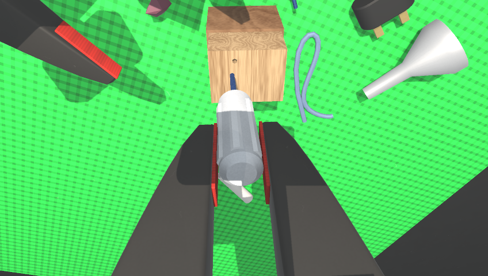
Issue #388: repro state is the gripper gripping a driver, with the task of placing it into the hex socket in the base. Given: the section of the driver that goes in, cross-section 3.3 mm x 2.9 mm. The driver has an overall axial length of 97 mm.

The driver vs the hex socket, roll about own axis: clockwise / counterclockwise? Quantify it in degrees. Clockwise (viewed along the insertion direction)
Unclear from this view: probably between 12.0° clockwise and 40.0° counterclockwise. A closer look or another angle would help.
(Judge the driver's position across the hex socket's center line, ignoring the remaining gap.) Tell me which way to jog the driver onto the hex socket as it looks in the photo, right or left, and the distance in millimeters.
Right, 2.2 millimeters
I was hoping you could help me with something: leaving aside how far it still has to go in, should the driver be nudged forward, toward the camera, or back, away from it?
forward
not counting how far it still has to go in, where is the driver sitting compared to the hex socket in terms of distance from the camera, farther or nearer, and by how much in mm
farther, 2.2 mm
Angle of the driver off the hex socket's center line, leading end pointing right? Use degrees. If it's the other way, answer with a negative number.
-1.3
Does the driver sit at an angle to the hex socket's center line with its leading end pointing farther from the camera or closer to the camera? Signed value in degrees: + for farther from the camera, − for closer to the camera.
5.7
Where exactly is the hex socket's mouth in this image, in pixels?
(234,61)
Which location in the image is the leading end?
(232,75)
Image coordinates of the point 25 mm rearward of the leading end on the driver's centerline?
(233,92)
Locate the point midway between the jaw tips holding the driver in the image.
(238,131)
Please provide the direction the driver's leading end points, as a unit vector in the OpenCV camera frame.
[-0.07, -0.57, 0.82]
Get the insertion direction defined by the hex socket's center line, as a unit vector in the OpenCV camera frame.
[-0.05, -0.65, 0.76]
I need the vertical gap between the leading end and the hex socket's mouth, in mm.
14.8
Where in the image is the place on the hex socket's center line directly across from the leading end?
(235,72)
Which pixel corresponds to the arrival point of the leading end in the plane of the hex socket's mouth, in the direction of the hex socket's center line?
(231,64)
